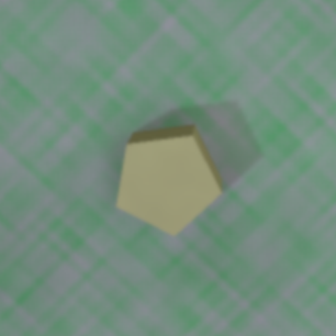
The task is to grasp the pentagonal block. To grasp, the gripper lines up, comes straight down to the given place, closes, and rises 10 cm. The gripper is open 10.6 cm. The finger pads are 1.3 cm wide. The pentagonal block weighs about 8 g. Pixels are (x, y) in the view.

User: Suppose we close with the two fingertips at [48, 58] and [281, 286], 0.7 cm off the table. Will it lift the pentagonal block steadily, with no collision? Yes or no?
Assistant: Yes
